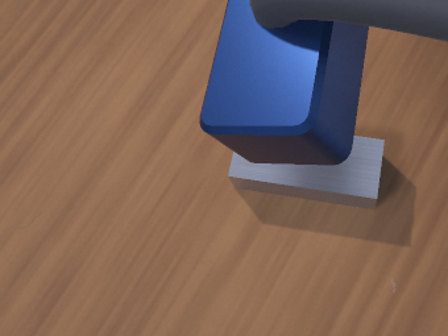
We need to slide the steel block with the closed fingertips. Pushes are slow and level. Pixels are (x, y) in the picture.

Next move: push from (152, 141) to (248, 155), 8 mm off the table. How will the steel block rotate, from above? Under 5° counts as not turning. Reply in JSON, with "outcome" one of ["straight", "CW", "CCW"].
{"outcome": "straight"}
